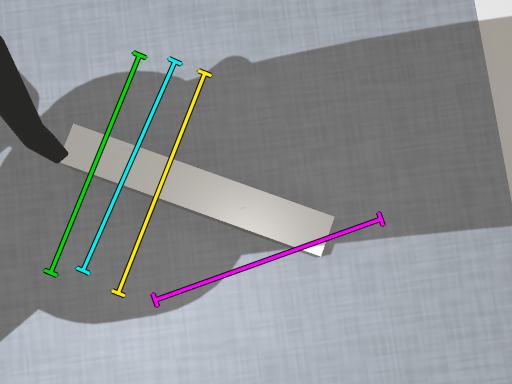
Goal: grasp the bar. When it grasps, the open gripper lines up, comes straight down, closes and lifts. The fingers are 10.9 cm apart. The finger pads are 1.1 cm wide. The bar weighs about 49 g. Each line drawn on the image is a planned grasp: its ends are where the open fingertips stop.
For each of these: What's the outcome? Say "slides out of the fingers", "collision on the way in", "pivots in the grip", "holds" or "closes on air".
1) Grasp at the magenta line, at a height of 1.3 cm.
slides out of the fingers
